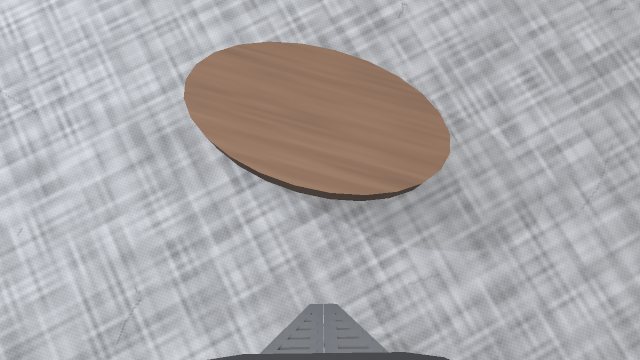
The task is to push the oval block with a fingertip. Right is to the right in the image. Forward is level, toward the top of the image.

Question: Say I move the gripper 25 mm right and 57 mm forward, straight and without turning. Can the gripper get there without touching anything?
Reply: No.
